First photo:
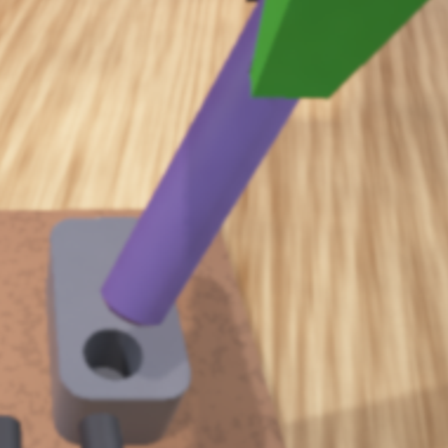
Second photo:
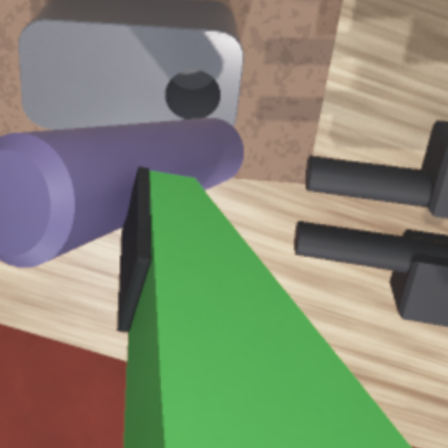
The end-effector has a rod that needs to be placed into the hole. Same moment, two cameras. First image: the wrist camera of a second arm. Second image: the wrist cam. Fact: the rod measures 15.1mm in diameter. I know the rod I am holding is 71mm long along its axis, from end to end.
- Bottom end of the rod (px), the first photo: (128, 310)
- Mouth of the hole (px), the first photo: (112, 353)
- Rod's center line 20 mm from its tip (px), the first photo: (173, 233)
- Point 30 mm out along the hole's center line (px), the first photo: (130, 284)
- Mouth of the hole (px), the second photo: (192, 95)
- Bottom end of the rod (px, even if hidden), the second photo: (214, 150)
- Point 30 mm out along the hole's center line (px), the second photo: (192, 152)
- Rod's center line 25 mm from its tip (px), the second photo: (172, 160)
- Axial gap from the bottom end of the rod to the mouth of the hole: 26.9 mm
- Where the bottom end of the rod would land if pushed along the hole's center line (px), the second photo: (210, 99)
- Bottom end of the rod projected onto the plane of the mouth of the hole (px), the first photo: (112, 370)
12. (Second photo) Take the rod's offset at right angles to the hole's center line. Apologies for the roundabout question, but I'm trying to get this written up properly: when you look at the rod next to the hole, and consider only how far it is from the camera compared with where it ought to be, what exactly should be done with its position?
Move it closer to the camera
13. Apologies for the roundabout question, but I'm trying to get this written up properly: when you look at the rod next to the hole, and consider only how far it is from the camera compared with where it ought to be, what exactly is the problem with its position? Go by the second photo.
It's too far from the camera
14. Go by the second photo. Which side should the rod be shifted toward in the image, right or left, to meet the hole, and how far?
Left, 4.9 mm
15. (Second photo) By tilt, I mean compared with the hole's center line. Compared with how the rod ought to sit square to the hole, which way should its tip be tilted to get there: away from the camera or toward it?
Toward it
